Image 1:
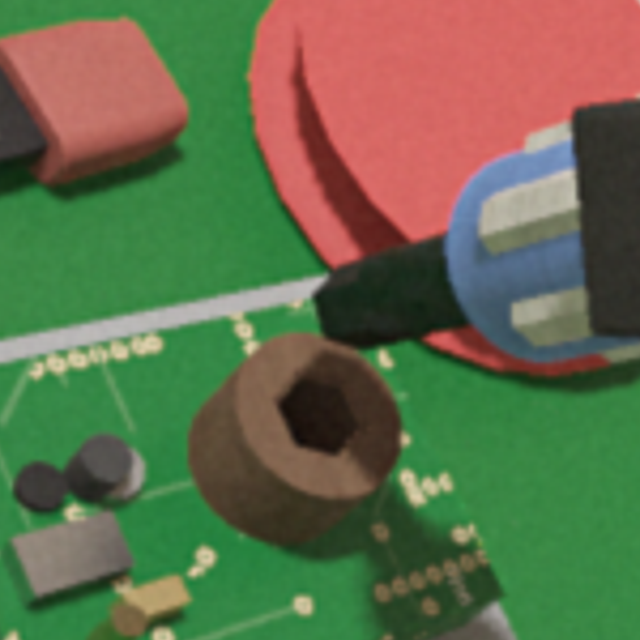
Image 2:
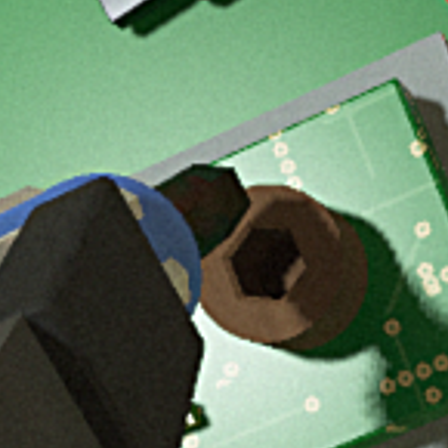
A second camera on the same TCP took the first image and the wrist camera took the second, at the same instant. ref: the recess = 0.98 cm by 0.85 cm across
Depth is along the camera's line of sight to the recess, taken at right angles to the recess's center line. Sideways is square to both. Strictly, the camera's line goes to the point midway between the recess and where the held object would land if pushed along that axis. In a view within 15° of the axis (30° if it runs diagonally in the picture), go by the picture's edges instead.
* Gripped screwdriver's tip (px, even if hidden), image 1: (348, 308)
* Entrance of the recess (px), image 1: (321, 413)
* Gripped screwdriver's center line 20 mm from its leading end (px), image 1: (450, 280)
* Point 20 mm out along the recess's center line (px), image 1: (414, 324)
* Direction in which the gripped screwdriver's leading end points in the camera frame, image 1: [-0.63, 0.14, 0.77]
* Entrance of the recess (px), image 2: (265, 262)
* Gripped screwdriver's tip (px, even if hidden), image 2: (214, 198)
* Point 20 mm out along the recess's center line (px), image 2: (211, 237)
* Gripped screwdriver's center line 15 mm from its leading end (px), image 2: (173, 226)
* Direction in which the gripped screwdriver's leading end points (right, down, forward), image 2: [0.21, -0.23, 0.95]
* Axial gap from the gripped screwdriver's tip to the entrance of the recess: 11.9 mm
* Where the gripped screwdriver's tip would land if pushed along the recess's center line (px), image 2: (246, 215)
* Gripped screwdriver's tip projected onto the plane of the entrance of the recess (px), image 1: (295, 362)
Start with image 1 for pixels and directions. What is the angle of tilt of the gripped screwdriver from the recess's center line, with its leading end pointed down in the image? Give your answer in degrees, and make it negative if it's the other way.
-15
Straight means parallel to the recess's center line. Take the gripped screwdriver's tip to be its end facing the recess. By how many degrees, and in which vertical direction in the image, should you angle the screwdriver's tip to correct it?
15° down
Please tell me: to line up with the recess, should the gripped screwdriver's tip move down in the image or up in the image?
Down
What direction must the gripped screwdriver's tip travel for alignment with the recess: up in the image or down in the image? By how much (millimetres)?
5.8 mm down
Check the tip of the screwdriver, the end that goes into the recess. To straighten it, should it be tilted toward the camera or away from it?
Toward the camera
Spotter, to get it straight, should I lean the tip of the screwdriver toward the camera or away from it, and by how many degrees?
Toward the camera, 15°
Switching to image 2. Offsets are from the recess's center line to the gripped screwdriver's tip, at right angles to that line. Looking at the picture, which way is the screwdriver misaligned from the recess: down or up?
Up
